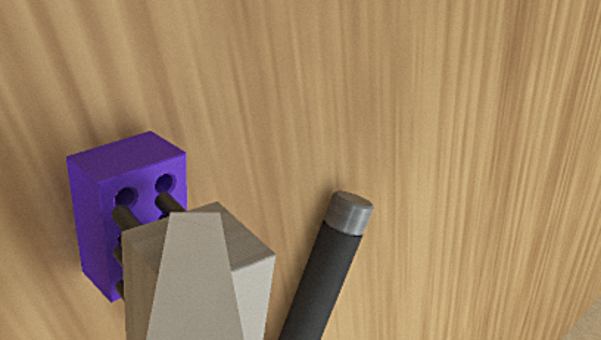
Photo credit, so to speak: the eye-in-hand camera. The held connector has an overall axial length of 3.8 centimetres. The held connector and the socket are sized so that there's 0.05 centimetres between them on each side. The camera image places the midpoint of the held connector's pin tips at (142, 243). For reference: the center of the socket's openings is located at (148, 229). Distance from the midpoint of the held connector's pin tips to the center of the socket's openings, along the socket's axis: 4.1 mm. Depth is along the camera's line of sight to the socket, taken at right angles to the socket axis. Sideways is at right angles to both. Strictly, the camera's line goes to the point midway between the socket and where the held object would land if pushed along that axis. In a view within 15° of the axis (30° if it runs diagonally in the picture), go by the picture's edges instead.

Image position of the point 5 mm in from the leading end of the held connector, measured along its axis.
(151, 254)
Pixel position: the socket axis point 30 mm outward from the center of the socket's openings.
(217, 287)
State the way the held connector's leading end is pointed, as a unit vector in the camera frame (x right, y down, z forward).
[-0.52, -0.50, 0.69]
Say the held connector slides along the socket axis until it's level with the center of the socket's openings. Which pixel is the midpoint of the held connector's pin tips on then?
(134, 236)
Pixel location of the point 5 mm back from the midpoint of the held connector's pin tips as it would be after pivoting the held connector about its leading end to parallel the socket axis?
(152, 252)
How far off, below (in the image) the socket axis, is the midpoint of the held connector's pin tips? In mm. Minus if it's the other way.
3.8
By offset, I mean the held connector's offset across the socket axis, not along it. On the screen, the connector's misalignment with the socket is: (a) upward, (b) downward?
(b) downward
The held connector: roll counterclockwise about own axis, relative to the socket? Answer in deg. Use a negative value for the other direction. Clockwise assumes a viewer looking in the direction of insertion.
-1
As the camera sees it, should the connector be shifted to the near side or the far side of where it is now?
the far side
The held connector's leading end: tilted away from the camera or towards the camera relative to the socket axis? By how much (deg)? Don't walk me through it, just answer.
0 degrees
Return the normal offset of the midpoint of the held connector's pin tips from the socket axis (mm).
4.6 mm
